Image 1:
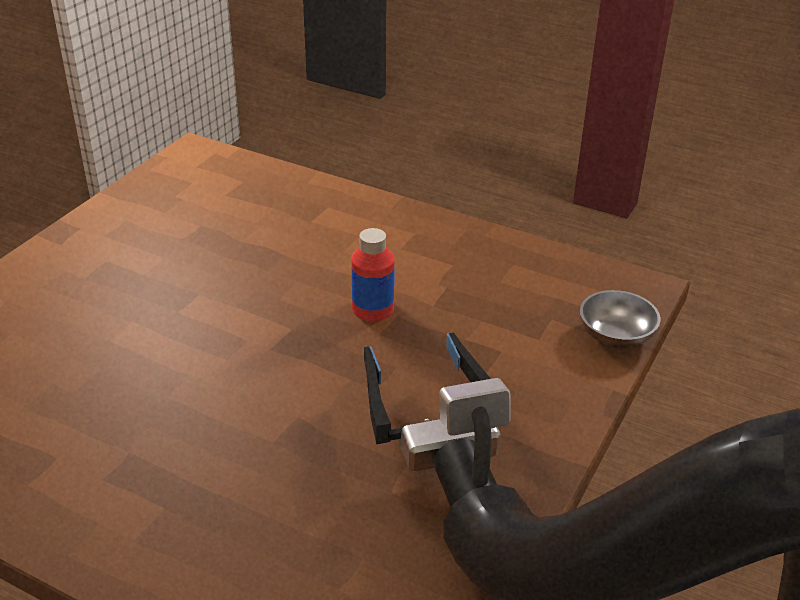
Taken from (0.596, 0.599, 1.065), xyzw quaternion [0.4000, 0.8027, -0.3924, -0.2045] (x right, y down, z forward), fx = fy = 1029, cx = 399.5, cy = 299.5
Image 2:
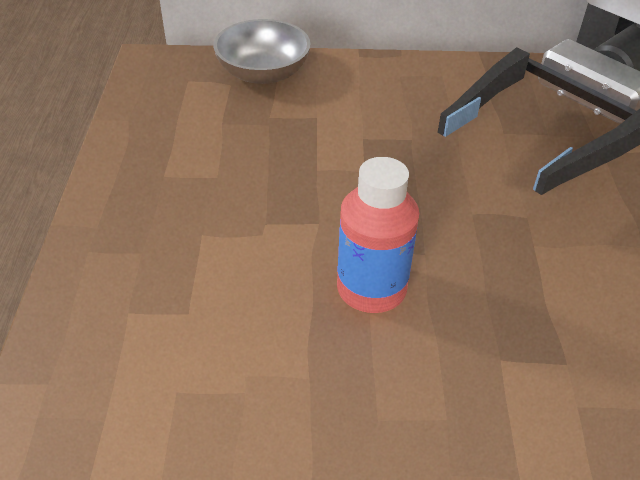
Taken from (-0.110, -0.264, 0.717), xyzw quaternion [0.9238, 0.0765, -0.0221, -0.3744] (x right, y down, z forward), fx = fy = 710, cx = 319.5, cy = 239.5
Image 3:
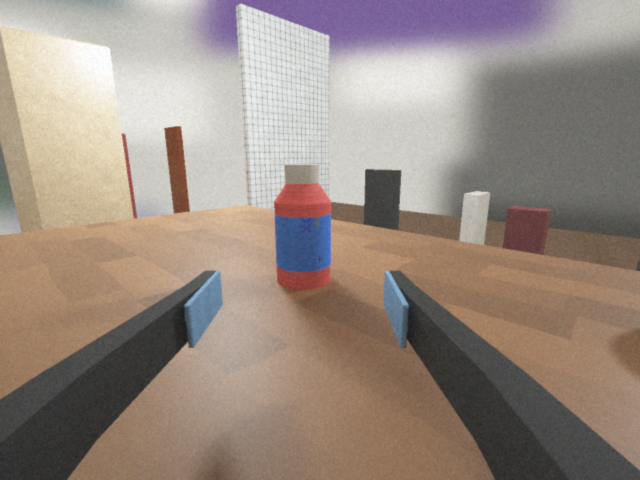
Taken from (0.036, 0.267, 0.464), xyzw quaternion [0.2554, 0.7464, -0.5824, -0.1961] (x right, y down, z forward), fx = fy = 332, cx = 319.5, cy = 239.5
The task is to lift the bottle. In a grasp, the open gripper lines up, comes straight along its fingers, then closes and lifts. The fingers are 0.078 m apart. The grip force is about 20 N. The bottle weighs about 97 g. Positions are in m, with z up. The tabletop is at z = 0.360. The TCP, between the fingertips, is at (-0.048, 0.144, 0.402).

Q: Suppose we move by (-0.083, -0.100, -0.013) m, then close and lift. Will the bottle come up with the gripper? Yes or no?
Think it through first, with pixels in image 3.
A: Open fingertips: (271, 244) and (360, 244)
Their height above the table: 0.029 m
Way in: clear.
The fingers overlap it by 0.032 m from their tips.
Width at the pads: 0.045 m
Once gripped, the pads press on it head-on.
Weight: about 97 g
Center of mass: (303, 231)
The pads can hold that.
Answer: Yes

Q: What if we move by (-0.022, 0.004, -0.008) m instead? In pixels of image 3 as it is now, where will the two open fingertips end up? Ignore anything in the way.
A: (267, 293) and (418, 293)

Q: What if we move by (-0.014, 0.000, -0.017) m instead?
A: (250, 311) and (400, 311)

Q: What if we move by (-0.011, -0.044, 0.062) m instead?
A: (201, 155) and (341, 154)

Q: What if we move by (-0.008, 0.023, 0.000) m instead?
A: (258, 299) and (435, 299)

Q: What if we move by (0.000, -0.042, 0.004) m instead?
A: (193, 260) and (328, 260)

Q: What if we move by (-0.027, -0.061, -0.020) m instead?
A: (227, 278) and (341, 278)

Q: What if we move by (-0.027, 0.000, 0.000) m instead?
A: (270, 275) and (418, 275)

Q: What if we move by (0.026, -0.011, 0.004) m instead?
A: (156, 286) and (327, 286)
